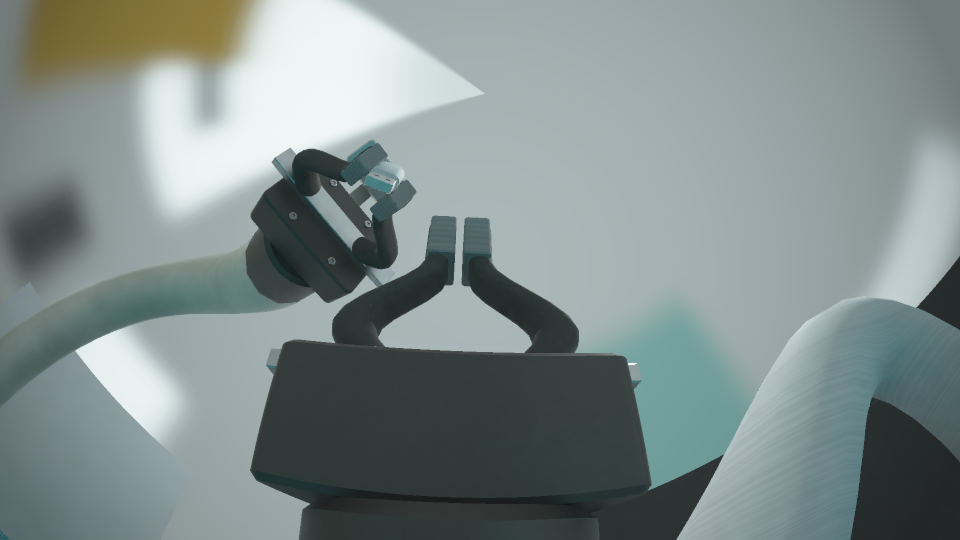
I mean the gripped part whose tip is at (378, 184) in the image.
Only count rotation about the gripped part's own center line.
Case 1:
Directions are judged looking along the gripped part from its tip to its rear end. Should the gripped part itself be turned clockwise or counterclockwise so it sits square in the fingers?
Clockwise
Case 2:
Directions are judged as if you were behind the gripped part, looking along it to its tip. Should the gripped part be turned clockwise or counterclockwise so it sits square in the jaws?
Counterclockwise
